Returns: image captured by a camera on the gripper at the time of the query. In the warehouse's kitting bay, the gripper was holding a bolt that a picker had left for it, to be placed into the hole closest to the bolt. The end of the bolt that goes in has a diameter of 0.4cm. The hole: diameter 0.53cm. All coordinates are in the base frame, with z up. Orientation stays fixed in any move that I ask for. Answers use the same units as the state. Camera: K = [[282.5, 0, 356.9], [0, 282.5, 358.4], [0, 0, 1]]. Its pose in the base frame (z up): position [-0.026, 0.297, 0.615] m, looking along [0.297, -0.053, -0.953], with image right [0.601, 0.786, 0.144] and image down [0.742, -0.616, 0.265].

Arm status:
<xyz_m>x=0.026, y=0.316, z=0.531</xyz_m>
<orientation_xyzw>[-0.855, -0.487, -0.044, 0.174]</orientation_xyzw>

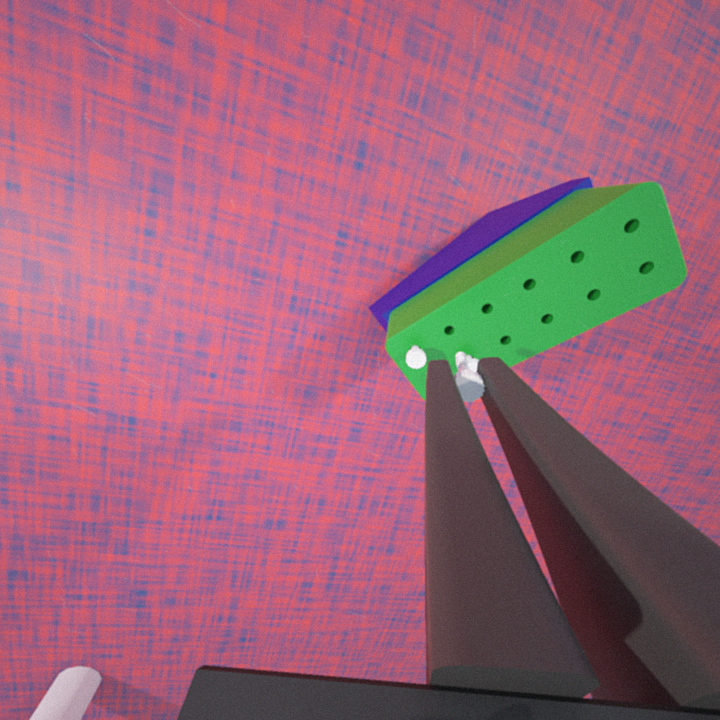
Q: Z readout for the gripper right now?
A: 0.531 m

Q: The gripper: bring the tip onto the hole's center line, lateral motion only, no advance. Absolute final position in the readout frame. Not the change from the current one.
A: x=0.028, y=0.315, z=0.531

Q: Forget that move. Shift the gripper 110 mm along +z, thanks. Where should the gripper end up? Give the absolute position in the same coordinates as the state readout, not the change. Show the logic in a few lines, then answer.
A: Now at x=0.026, y=0.316, z=0.531
Move by x=0.000, y=0.000, z=0.110
x: 0.026 + 0.000 = 0.026
y: 0.316 + 0.000 = 0.316
z: 0.531 + 0.110 = 0.641
=> x=0.026, y=0.316, z=0.641
